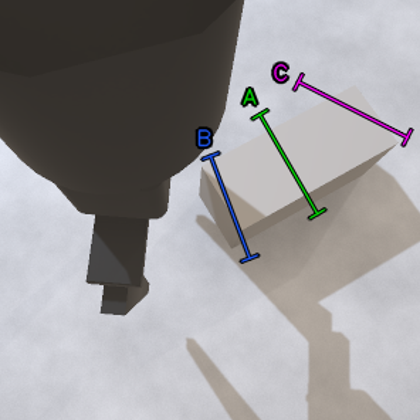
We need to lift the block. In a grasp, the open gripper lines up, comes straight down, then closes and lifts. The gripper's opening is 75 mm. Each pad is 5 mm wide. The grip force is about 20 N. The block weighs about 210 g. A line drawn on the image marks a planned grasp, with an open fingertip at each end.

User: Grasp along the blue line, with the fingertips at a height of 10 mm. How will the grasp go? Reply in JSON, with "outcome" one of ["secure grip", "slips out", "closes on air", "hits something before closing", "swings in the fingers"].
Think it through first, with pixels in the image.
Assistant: Open fingertips: (210, 156) and (249, 258)
Way in: clear.
The fingers overlap it by 39 mm from their tips.
Width at the pads: 44 mm
Once gripped, the pads press on it about 10° from head-on.
Weight: about 210 g
Center of mass: (289, 171), 42 mm horizontally from the middle of where it's gripped
The pads can hold that.
Answer: {"outcome": "secure grip"}
